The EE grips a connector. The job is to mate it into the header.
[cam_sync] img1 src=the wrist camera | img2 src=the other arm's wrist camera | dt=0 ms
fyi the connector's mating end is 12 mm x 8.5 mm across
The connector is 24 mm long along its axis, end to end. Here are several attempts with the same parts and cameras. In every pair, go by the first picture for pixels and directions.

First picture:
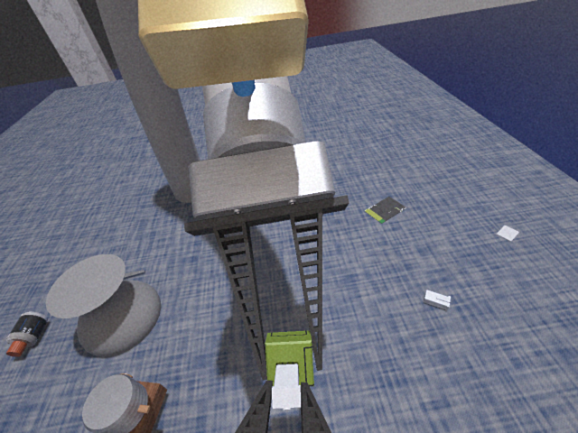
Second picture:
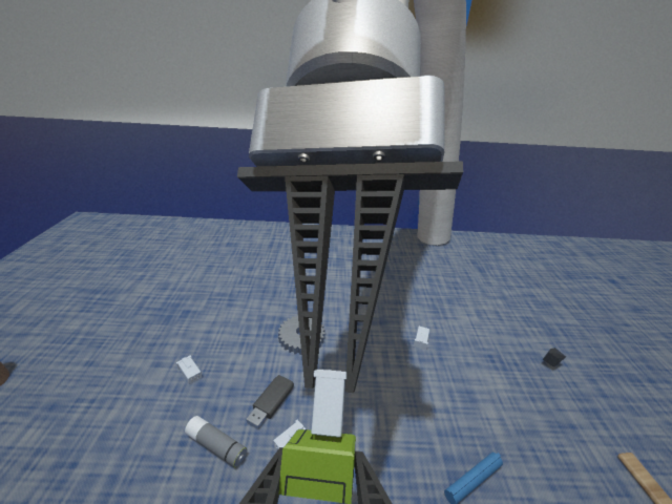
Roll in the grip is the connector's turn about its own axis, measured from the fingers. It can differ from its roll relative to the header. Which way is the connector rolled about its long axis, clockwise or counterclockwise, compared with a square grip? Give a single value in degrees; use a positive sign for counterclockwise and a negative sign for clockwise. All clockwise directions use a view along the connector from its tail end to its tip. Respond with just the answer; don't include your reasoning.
6
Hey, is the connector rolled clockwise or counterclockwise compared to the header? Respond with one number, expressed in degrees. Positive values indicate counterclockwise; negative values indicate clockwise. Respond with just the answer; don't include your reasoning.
0
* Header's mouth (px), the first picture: (287,370)
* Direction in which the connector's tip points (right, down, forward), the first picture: [0.02, 0.02, 1.00]

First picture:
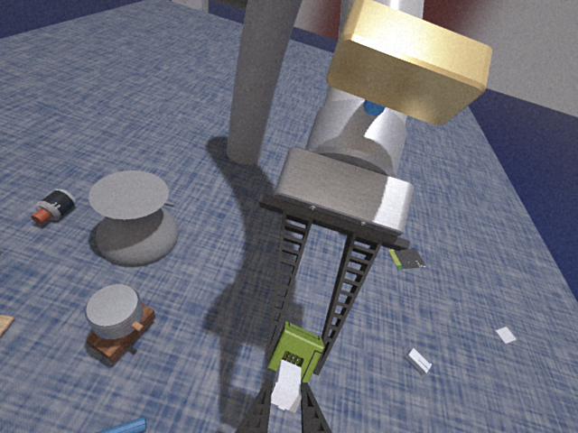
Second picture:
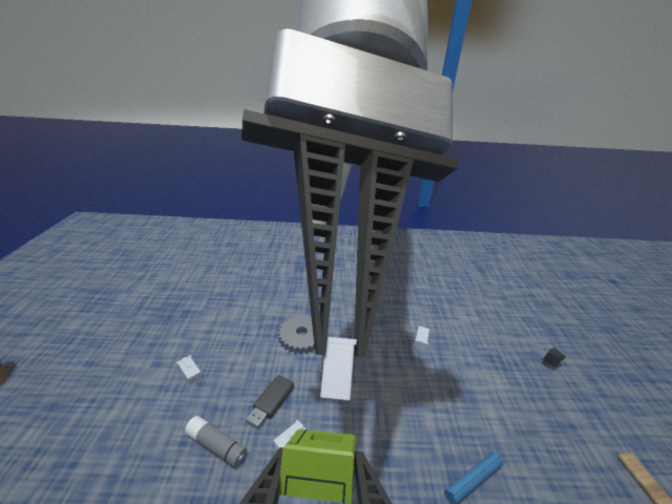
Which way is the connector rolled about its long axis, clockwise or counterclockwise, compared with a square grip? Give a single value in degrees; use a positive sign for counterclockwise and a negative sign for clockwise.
-20
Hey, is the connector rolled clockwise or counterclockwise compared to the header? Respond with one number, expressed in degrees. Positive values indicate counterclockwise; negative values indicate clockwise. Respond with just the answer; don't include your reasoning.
2
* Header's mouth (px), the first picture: (292,361)
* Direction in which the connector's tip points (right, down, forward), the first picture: [0.06, -0.05, 1.00]

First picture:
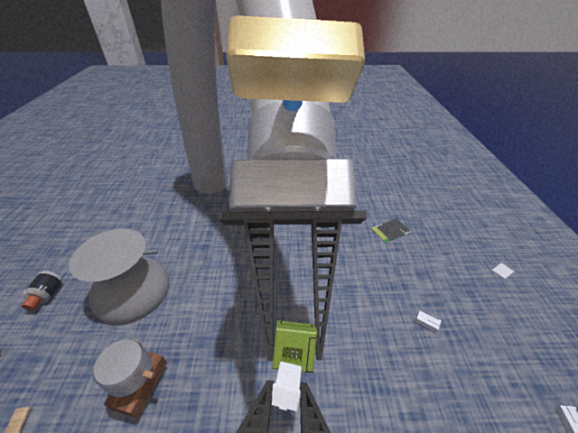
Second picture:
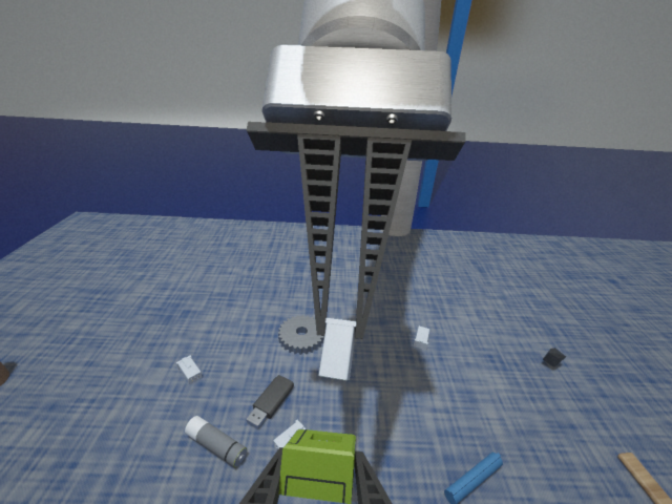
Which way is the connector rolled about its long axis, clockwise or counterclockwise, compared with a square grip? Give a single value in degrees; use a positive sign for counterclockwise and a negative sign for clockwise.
-9
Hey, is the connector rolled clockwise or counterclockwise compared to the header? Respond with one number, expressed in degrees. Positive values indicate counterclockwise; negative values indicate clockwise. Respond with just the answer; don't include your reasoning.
-6
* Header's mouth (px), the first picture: (292,355)
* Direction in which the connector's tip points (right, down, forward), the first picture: [0.09, -0.02, 1.00]

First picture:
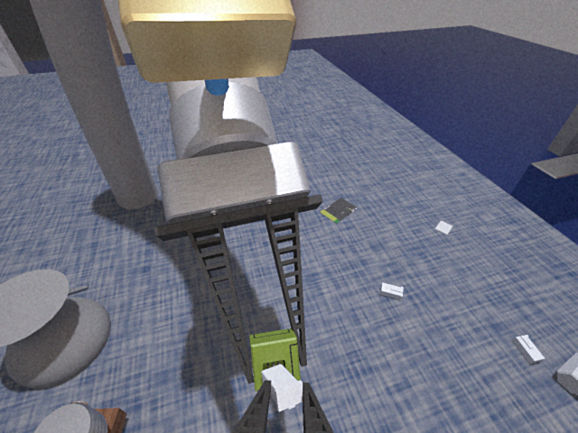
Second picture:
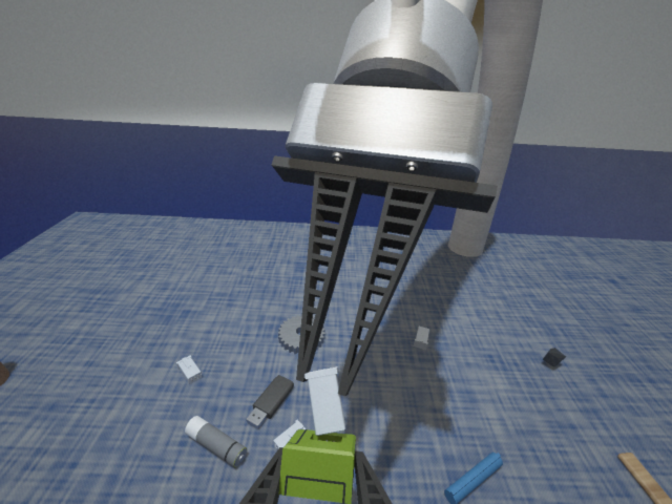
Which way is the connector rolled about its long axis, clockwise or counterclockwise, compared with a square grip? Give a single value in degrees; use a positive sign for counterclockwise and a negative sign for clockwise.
11
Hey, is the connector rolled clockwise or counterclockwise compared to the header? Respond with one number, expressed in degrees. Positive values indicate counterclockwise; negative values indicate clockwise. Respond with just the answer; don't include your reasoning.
2
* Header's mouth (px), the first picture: (274,369)
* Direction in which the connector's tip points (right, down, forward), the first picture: [-0.41, 0.06, 0.91]

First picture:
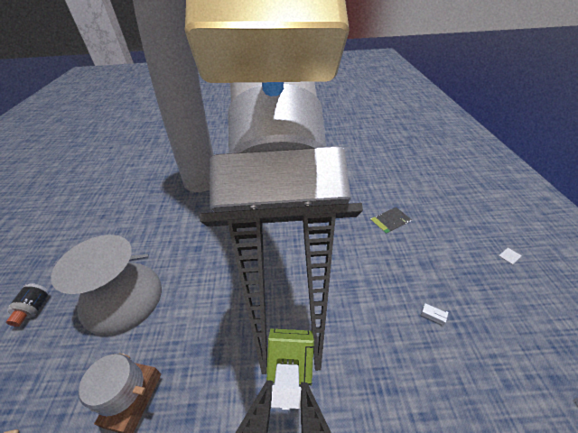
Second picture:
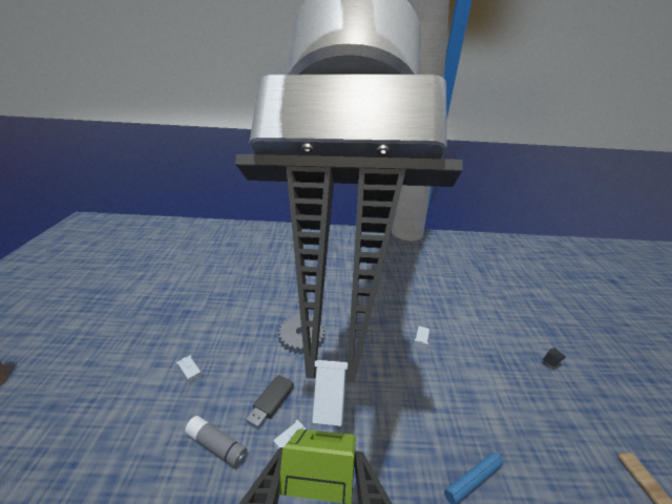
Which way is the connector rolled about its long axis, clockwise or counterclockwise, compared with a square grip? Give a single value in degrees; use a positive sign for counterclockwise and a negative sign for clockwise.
0
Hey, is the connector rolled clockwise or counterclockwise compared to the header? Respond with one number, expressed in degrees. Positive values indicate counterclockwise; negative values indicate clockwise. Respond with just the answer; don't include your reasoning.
0
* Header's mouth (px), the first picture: (287,366)
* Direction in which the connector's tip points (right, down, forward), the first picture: [0.02, 0.02, 1.00]
